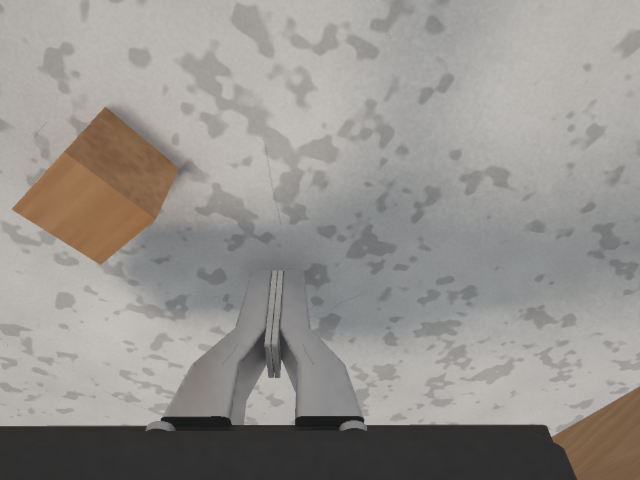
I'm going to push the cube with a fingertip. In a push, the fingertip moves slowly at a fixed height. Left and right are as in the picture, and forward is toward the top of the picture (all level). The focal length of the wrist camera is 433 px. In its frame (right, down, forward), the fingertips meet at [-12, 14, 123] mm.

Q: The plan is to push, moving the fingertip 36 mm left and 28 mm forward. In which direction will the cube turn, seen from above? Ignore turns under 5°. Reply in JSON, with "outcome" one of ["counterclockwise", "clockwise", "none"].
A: {"outcome": "clockwise"}
